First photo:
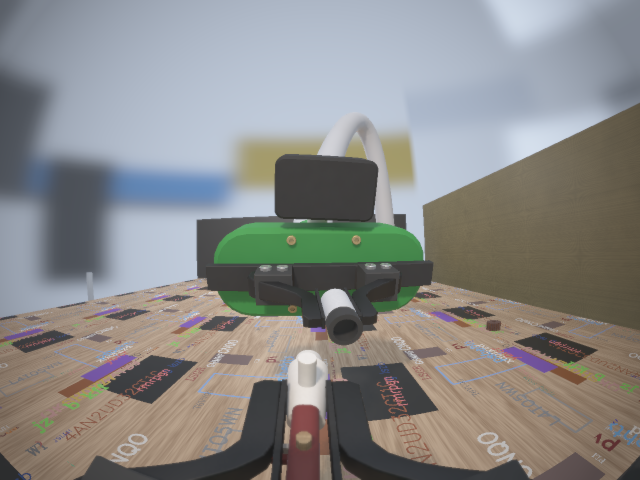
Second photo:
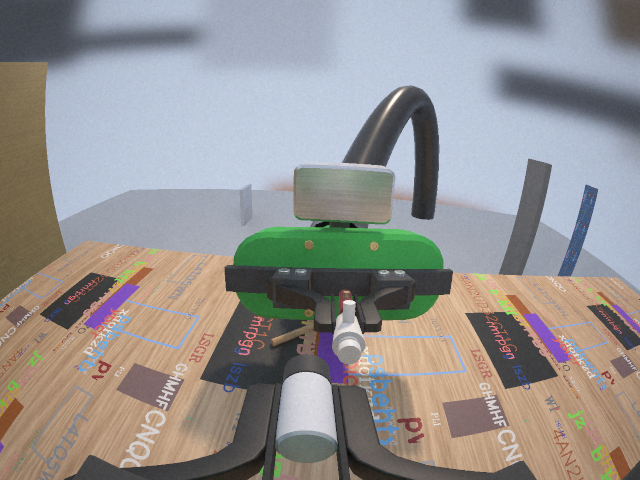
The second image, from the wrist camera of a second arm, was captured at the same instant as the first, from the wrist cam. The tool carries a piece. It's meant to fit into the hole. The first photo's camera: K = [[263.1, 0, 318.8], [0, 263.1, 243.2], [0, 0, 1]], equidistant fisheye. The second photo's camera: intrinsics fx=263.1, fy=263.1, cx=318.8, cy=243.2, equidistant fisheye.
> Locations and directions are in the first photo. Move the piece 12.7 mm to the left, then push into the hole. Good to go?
No. That move goes the wrong way. Swing the piece's rear end 6° to the right, pivoting on its tip. Shift the piece 12.7 mm to the right. Then guide it straight in.
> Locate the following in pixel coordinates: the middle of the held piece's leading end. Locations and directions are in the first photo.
(308, 359)
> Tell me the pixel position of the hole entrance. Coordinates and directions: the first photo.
(345, 330)
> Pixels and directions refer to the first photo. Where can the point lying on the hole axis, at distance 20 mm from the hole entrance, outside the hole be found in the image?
(360, 367)
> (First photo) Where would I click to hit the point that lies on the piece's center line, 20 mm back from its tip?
(306, 412)
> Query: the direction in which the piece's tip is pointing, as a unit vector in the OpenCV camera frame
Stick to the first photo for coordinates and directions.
[-0.01, -0.22, 0.98]
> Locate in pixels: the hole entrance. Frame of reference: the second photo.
(306, 371)
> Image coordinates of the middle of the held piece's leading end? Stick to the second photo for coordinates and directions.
(349, 355)
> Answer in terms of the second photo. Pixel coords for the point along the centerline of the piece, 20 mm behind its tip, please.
(346, 325)
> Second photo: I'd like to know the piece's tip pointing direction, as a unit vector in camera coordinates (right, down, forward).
[-0.06, 0.16, -0.99]
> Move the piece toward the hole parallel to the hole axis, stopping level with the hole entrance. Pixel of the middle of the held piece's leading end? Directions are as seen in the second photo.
(355, 379)
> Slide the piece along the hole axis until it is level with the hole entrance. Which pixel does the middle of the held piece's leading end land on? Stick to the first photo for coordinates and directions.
(306, 339)
